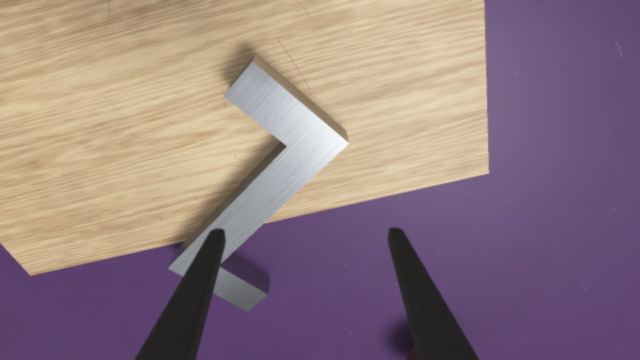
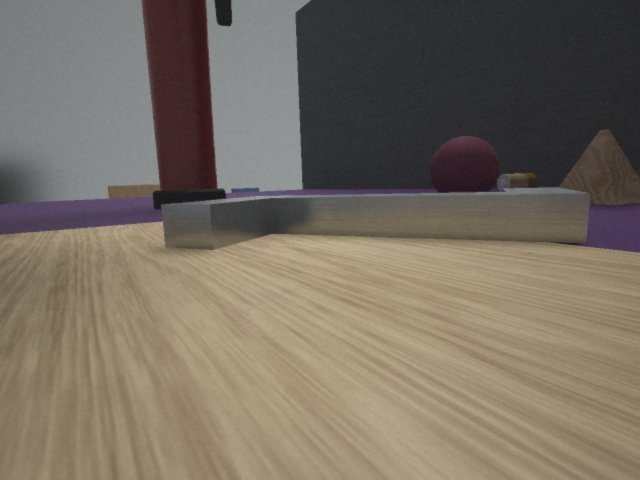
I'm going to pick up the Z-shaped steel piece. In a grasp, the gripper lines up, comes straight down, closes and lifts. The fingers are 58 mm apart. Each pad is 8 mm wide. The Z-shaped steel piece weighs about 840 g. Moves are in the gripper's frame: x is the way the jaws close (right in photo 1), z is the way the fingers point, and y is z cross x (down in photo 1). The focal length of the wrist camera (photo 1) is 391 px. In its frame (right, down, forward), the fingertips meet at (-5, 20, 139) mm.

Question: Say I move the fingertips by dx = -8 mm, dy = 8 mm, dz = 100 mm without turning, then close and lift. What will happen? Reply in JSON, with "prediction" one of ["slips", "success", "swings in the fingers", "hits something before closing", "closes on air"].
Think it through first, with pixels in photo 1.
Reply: Open fingertips: (243, 133) and (342, 134)
Their height above the table: 11 mm
Way in: a finger hits the Z-shaped steel piece at (343, 142).
Answer: {"prediction": "hits something before closing"}

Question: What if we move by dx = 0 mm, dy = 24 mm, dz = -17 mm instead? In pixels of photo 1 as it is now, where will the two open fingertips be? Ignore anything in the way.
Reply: (224, 320) and (389, 318)

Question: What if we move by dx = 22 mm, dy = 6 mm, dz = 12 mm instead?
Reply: (290, 227) and (437, 226)

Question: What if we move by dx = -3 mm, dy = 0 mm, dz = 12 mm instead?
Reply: (223, 215) and (375, 214)

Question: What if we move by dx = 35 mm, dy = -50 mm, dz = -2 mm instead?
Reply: (326, 104) and (526, 104)
